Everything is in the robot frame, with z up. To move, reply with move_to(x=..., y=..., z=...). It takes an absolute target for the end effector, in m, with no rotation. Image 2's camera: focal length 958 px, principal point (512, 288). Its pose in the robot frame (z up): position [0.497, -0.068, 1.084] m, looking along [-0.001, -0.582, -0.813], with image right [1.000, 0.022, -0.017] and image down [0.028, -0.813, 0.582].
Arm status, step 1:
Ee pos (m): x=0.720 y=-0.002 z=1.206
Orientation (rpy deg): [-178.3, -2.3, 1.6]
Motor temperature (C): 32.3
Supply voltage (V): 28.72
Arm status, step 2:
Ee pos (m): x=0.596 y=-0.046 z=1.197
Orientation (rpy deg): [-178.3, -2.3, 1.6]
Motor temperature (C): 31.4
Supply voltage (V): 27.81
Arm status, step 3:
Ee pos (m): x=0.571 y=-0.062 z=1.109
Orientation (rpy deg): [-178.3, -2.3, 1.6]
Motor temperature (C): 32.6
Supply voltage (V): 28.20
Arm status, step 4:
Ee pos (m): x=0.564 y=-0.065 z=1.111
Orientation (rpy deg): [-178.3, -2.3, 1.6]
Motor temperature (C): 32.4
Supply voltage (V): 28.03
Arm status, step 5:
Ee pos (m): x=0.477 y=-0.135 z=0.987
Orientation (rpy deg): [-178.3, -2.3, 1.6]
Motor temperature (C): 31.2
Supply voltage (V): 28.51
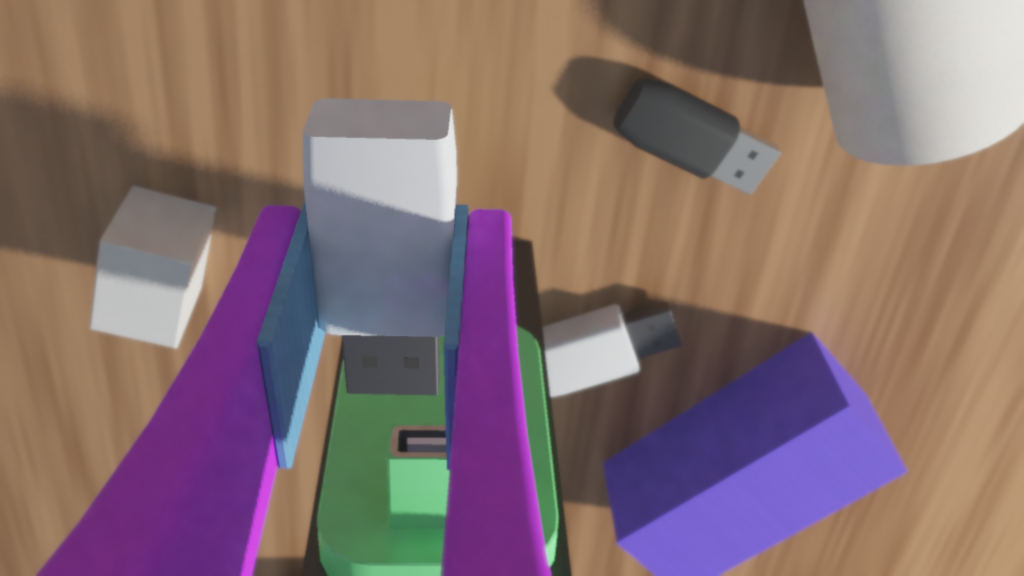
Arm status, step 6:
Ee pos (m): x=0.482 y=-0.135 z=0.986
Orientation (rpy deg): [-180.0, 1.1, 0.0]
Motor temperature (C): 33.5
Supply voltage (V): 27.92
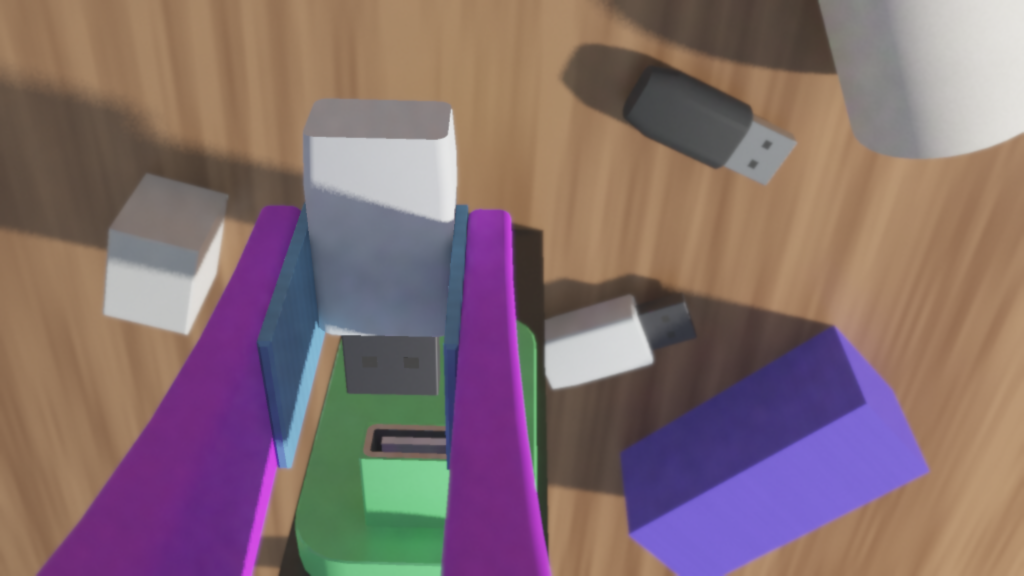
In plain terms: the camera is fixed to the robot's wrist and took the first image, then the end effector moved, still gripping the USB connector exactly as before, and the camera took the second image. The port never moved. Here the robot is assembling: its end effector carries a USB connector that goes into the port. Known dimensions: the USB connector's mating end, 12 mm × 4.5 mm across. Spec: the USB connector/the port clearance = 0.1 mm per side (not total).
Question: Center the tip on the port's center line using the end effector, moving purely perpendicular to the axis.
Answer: move_to(x=0.483, y=-0.135, z=0.981)

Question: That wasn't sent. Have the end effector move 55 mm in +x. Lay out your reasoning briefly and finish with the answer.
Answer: Now at x=0.482 y=-0.135 z=0.986
Move by x=0.055 y=0.000 z=0.000
x: 0.482 + 0.055 = 0.537
y: -0.135 + 0.000 = -0.135
z: 0.986 + 0.000 = 0.986
Answer: move_to(x=0.537, y=-0.135, z=0.986)
